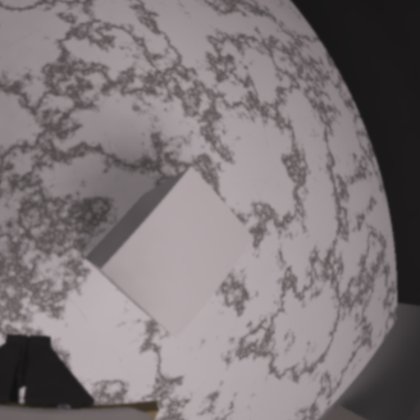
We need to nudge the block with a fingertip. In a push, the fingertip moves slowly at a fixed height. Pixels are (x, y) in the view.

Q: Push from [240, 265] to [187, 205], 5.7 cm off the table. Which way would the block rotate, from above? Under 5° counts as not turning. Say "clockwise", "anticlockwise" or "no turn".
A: anticlockwise
